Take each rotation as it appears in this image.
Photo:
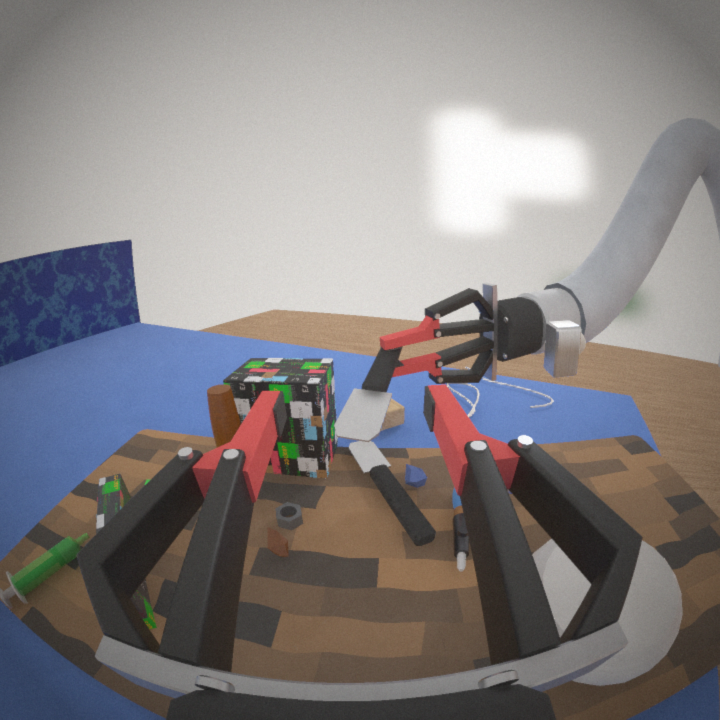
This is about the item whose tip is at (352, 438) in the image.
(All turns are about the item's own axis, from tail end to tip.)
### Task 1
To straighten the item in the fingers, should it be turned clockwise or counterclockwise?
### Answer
counterclockwise
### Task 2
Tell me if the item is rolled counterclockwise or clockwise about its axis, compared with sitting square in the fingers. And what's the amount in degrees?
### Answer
clockwise, 8.2 deg
